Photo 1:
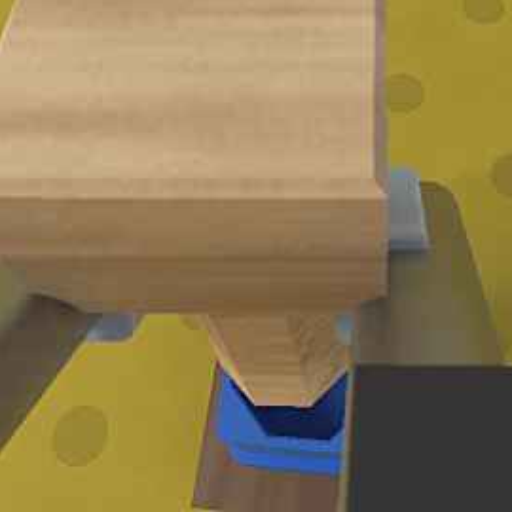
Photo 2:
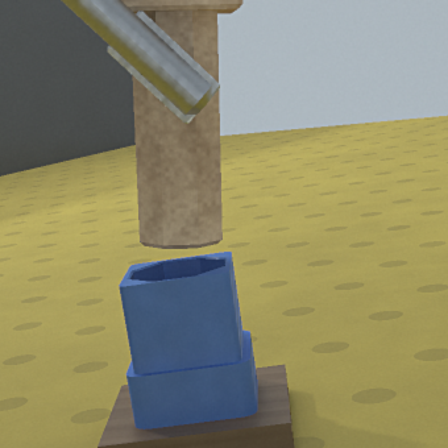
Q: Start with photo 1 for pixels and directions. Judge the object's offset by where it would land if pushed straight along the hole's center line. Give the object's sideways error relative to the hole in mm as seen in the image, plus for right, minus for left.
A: -2.6 mm
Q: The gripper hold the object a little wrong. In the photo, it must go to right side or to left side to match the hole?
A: Right side
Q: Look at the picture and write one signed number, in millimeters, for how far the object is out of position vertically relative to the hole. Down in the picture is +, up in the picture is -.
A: -1.9 mm
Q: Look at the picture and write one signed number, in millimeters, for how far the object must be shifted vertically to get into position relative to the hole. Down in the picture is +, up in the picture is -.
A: +1.9 mm
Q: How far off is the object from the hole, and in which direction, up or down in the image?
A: 1.9 mm up
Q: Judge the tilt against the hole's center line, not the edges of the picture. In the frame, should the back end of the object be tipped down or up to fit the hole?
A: down
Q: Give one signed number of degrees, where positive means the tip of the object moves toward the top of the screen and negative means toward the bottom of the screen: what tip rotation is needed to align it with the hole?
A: 7
